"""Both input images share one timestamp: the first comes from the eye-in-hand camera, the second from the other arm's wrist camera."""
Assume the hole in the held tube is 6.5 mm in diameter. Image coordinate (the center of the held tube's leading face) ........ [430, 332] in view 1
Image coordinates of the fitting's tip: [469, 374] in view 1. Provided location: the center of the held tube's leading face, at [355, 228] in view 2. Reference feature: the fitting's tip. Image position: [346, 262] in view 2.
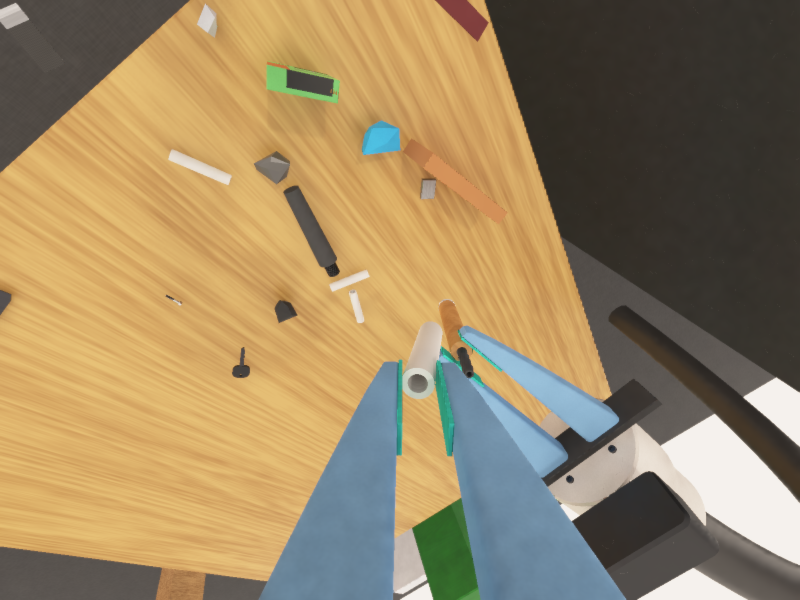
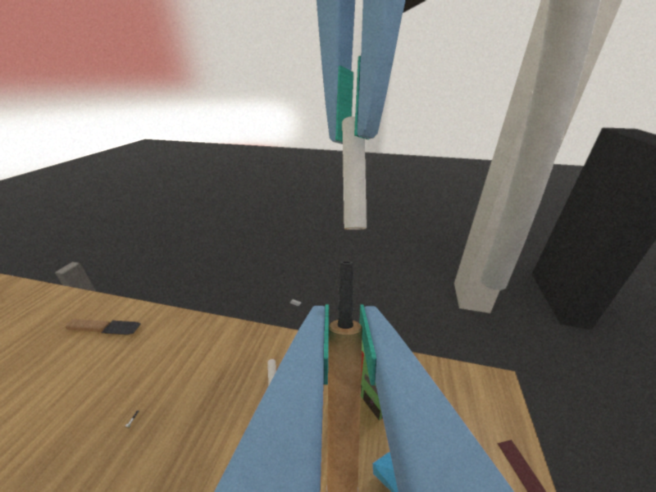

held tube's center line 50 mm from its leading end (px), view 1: [418, 379]
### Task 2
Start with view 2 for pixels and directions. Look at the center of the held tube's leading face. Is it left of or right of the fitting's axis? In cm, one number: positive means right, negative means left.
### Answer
+0.34
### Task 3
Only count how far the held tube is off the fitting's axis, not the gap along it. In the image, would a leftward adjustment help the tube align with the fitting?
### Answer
Yes
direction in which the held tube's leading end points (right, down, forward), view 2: [0.02, 1.00, -0.04]
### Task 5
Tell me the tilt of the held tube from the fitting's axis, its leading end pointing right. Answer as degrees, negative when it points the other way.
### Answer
+2.2
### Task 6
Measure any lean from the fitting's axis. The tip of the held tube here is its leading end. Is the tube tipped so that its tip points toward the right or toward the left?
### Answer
Its tip points toward the right.
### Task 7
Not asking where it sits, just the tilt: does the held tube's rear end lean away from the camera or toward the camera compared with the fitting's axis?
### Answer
away
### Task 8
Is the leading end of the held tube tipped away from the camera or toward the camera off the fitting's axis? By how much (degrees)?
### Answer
toward, 10.7°
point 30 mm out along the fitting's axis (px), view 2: [347, 180]
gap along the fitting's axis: 0.95 cm
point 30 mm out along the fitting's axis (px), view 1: [481, 410]
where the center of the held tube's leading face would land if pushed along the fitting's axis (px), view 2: [354, 247]
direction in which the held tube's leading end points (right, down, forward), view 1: [0.16, -0.22, 0.96]
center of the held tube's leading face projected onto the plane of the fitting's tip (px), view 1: [429, 324]
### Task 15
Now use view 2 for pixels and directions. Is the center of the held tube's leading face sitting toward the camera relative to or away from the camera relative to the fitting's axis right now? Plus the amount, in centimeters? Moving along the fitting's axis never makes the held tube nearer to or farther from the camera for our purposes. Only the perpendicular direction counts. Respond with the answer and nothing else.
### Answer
away, 3.50 cm
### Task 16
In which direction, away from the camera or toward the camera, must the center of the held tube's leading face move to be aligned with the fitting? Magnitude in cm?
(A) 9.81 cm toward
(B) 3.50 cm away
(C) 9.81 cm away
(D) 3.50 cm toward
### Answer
D
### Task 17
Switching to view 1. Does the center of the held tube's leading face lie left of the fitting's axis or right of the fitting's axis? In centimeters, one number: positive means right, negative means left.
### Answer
-1.28
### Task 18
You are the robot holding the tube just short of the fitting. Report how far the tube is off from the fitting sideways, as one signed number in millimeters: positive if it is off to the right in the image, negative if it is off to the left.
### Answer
-12.8 mm
